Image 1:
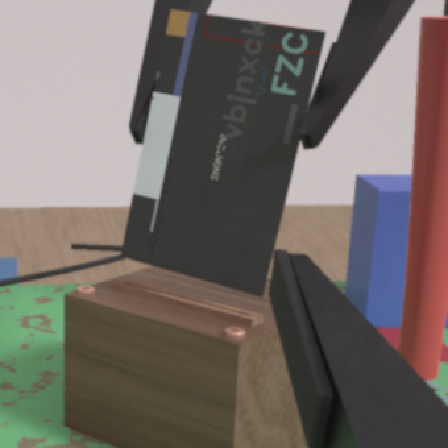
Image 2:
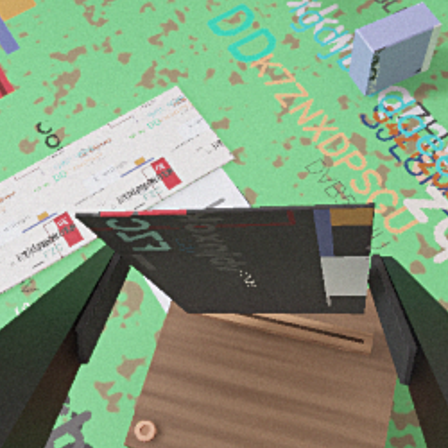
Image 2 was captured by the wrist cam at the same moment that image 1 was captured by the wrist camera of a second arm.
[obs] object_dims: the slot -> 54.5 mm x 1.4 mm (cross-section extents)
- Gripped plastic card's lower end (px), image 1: (188, 276)
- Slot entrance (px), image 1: (184, 297)
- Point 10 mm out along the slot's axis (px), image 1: (185, 270)
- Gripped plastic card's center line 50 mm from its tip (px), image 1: (220, 130)
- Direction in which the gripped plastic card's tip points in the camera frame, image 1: [-0.18, 0.96, 0.23]
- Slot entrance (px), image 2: (277, 321)
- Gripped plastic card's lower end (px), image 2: (273, 312)
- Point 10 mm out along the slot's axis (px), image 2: (277, 310)
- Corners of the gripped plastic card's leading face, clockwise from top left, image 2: (192, 310), (359, 311), (359, 314), (192, 313)
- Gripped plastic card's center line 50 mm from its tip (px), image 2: (248, 266)
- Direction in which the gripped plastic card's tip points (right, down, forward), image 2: [0.20, 0.25, 0.95]
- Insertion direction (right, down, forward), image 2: [0.08, 0.40, 0.91]
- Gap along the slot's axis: 8.0 mm
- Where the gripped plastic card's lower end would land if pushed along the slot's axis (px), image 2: (273, 321)
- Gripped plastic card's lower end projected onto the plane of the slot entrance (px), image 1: (187, 298)
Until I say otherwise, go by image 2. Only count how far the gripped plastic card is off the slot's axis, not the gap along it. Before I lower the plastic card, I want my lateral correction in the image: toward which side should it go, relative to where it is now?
The right.
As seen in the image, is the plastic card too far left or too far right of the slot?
Too far left
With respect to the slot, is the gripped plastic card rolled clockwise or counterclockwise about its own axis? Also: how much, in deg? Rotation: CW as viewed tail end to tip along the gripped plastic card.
Counterclockwise, 12 degrees
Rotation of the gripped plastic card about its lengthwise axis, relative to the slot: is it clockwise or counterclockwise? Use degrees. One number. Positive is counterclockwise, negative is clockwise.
+12
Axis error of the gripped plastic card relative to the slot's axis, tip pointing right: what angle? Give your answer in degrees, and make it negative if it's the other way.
+7
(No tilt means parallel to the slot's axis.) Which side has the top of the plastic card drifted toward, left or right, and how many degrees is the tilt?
Left, 7°
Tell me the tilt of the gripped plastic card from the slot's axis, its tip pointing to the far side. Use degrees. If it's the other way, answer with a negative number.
+9
